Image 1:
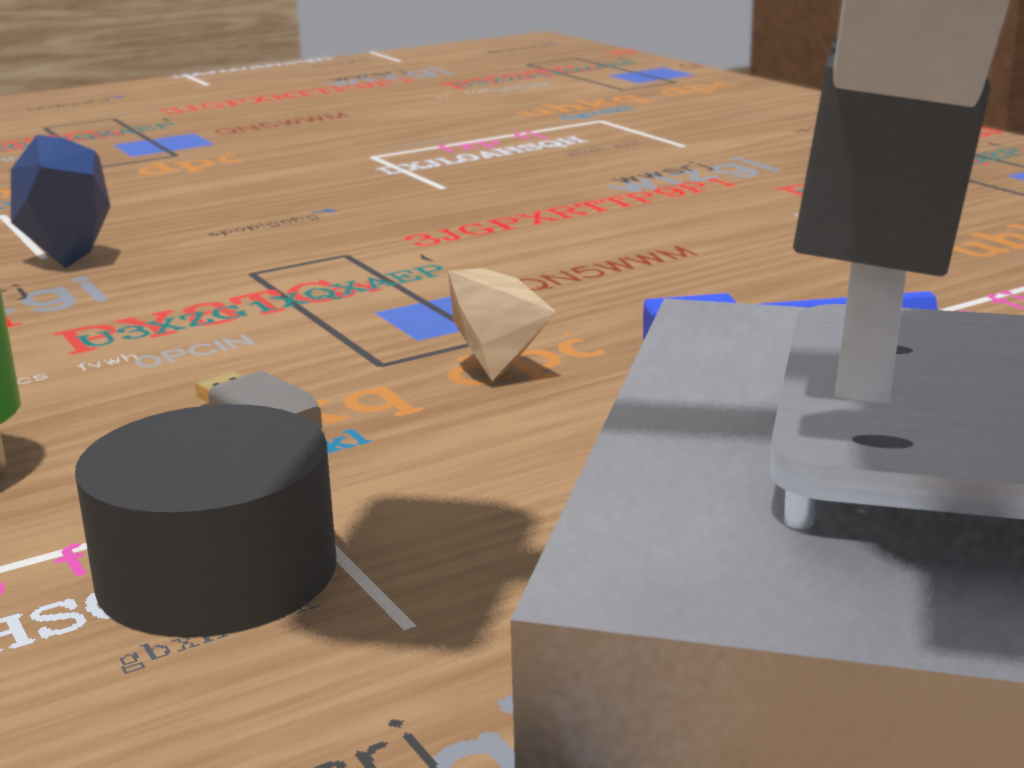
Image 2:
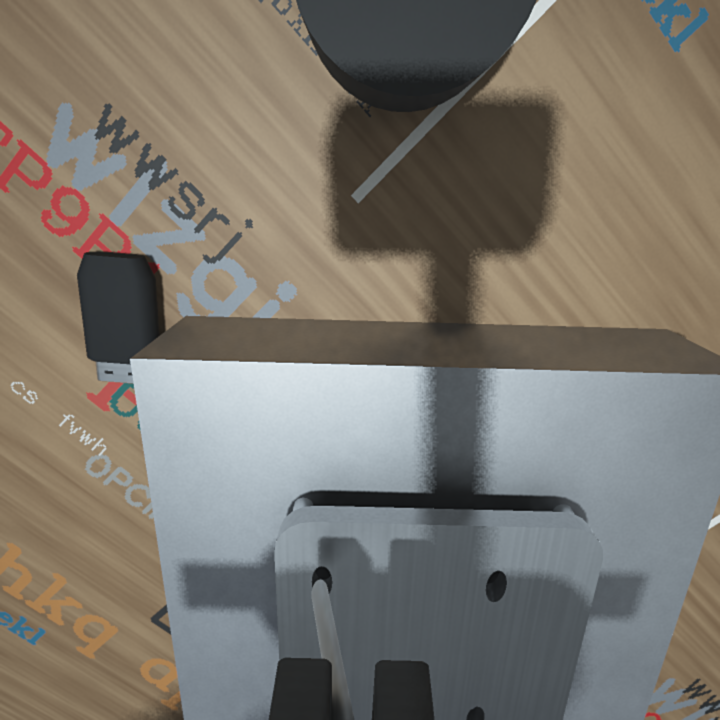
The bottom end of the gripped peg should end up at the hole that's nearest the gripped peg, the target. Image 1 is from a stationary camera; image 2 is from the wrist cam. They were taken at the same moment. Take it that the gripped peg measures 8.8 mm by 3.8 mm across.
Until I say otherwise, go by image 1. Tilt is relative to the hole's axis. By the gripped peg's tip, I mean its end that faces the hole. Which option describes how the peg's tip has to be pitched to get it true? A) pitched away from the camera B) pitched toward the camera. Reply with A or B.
A

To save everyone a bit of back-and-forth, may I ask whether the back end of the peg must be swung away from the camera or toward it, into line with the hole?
Toward

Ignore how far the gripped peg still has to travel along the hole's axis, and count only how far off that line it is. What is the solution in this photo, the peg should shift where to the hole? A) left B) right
B

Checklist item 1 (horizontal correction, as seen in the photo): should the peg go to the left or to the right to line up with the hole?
Right

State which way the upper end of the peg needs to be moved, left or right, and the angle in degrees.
Left, 2.4 degrees
